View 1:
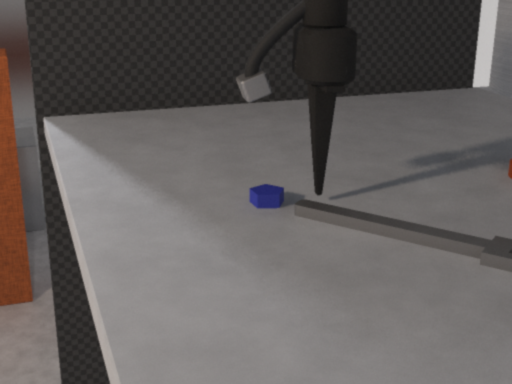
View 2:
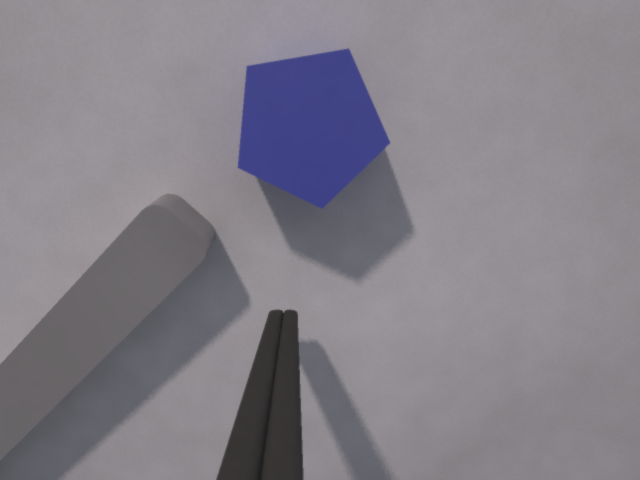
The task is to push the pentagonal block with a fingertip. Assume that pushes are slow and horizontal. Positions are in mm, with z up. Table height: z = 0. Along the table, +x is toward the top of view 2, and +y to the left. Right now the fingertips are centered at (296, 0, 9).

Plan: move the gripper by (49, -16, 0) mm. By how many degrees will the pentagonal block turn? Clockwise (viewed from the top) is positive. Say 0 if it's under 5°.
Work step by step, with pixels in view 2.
The push goes from (283, 316) to (340, 154).
In view 2, it goes mostly up.
The center of mass is at (309, 126).
The push's line passes right of the center of mass.
Pushing up, right of the center of mass, turns it counterclockwise.
Answer: -23
